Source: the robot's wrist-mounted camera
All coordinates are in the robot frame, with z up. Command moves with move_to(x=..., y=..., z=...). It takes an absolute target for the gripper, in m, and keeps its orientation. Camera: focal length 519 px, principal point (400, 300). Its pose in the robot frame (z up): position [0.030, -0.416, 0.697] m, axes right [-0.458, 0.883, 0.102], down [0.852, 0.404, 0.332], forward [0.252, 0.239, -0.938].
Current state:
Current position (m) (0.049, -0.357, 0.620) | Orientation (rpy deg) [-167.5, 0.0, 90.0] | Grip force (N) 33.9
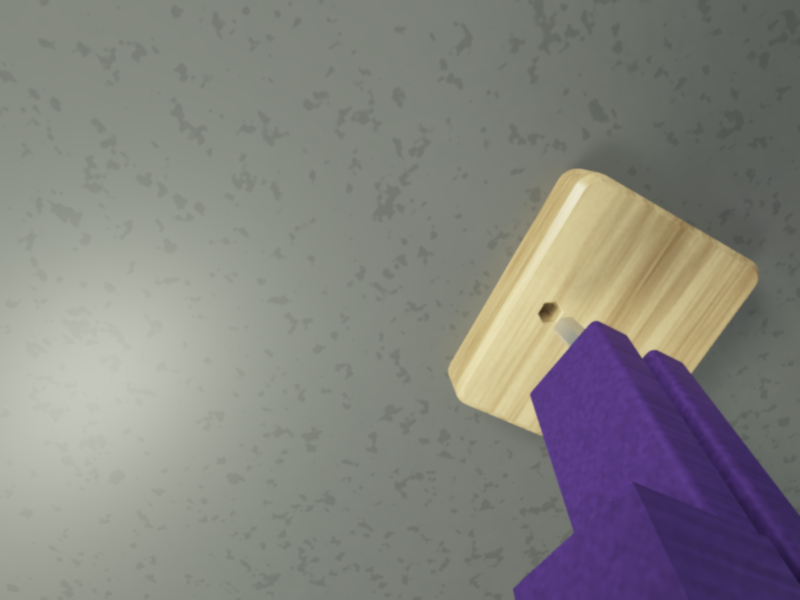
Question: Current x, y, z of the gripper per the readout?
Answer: (0.049, -0.357, 0.620)
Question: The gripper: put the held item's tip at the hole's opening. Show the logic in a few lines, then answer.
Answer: Now at (0.049, -0.357, 0.620)
Move by (0.000, 0.000, -0.008)
x: 0.049 + 0.000 = 0.049
y: -0.357 + 0.000 = -0.357
z: 0.620 - 0.008 = 0.612
So: move_to(x=0.049, y=-0.357, z=0.612)
